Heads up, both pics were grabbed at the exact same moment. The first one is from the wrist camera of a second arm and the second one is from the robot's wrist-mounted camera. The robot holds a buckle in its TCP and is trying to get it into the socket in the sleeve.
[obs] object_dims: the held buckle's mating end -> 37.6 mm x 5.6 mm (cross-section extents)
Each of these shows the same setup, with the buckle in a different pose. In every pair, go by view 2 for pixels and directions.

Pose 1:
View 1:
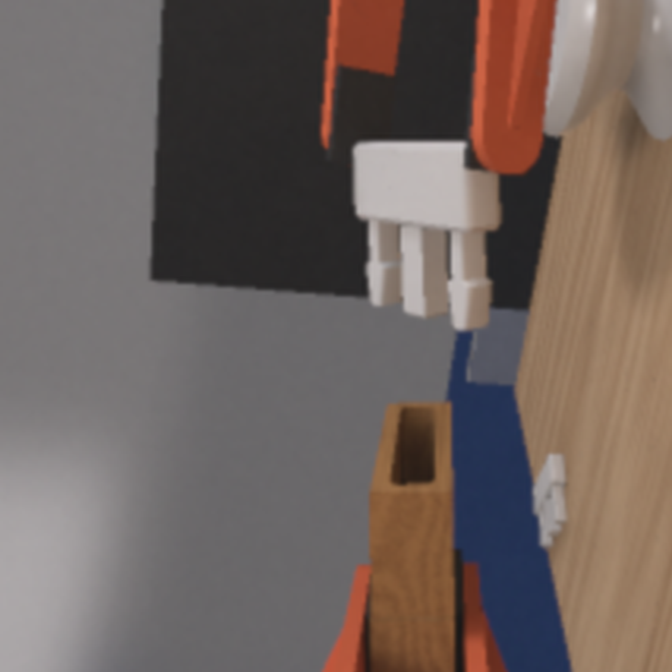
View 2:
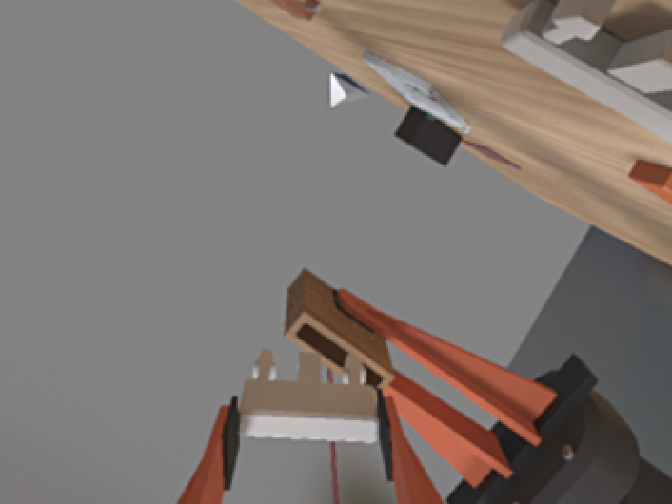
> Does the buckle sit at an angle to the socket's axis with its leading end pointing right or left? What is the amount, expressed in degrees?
Right, 1 deg

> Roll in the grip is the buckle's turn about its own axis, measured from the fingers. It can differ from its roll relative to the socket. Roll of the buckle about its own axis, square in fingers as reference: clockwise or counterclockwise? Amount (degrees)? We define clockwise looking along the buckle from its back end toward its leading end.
Clockwise, 6 deg

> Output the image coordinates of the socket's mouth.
(339, 356)

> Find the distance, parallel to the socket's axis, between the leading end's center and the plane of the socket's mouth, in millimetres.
18.8 mm

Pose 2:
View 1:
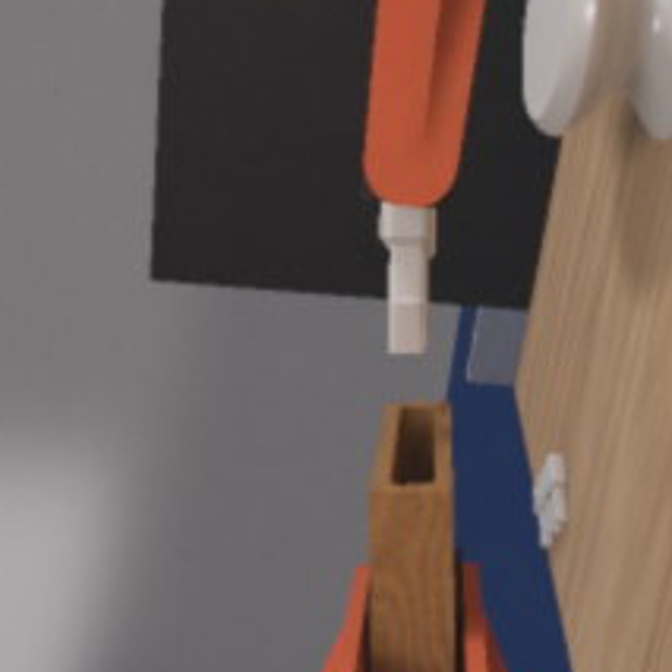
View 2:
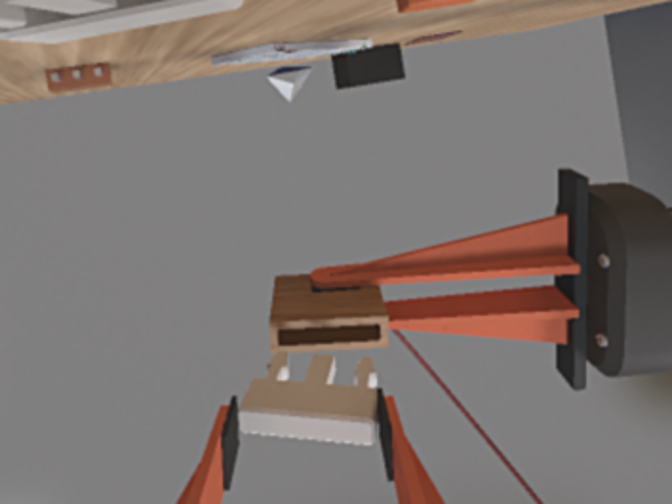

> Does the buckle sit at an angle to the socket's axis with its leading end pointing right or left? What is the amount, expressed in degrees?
Right, 12 deg

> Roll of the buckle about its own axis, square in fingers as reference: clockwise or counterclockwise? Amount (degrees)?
0 deg

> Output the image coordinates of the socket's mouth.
(329, 335)

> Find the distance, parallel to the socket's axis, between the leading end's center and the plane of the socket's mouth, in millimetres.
15.3 mm

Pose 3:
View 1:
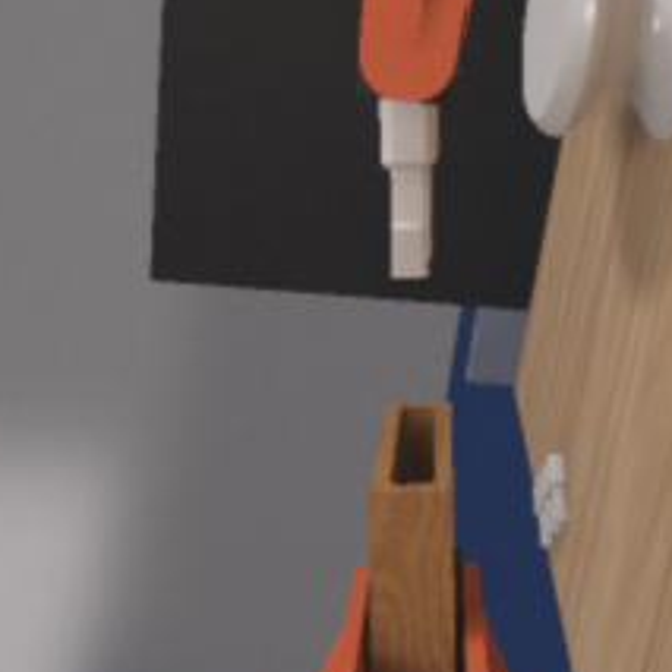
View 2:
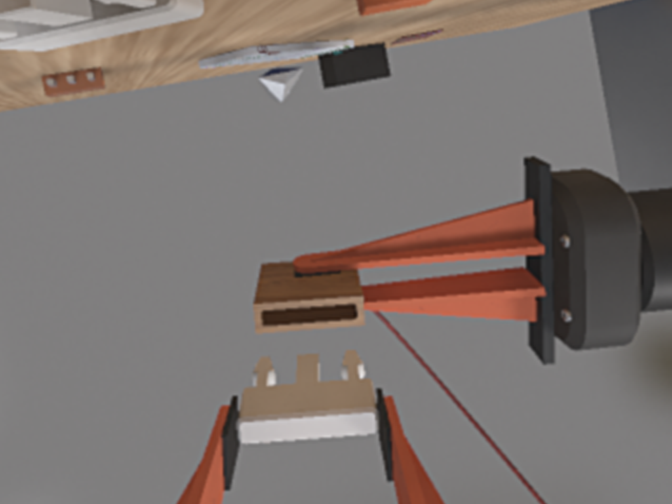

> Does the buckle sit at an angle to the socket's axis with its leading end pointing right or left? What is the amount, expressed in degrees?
0 deg

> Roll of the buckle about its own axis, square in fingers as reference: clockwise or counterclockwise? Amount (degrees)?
Counterclockwise, 1 deg

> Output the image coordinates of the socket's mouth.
(309, 315)

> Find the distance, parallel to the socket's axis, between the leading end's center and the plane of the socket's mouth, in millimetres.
31.5 mm

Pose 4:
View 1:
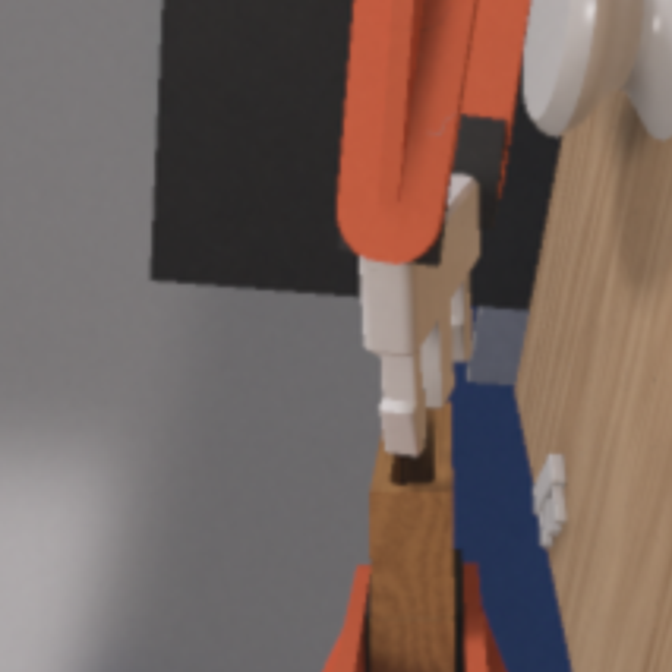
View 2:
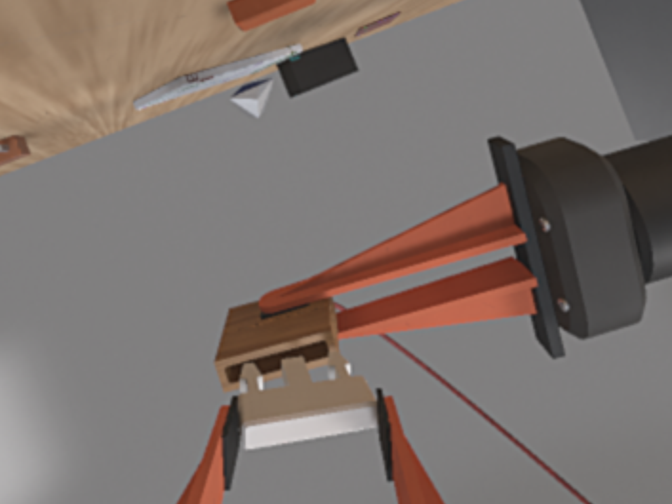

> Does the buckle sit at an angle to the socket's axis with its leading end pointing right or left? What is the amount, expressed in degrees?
Left, 12 deg

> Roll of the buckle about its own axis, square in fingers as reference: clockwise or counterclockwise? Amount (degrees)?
Clockwise, 2 deg

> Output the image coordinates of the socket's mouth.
(277, 361)

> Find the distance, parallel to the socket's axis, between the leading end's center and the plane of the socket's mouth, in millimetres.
9.6 mm
